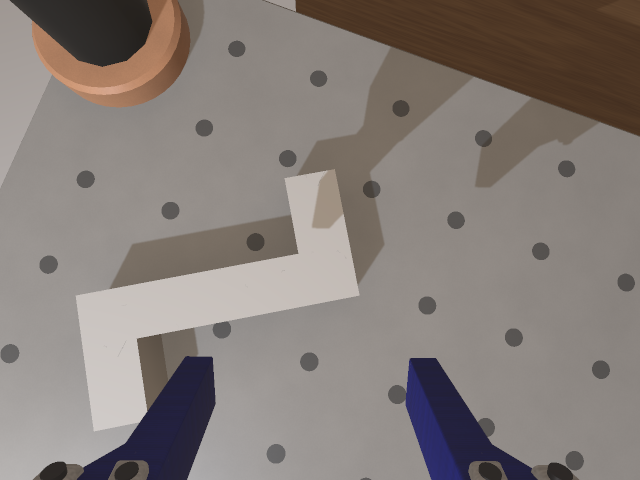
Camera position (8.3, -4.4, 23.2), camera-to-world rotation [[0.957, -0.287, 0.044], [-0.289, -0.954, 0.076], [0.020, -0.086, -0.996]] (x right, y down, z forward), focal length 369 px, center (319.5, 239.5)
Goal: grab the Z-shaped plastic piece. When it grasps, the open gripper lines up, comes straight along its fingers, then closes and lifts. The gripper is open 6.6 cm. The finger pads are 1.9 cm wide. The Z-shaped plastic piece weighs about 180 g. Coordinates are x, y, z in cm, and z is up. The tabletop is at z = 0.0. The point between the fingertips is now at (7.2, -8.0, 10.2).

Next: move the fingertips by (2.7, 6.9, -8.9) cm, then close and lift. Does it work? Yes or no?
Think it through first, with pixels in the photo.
Open fingertips: (266, 209) and (375, 211)
Their height above the table: 1.3 cm
Way in: clear.
The fingers overlap it by 2.2 cm from their tips.
Width at the pads: 3.2 cm
Once gripped, the pads press on it head-on.
Weight: about 180 g
Center of mass: (225, 293)
The pads can hold that.
Answer: Yes

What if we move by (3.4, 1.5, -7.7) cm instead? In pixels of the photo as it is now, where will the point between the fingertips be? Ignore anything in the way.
(362, 295)

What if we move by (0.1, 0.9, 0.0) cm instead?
(308, 355)

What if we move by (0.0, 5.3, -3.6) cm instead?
(277, 241)

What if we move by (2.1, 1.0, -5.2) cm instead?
(347, 316)
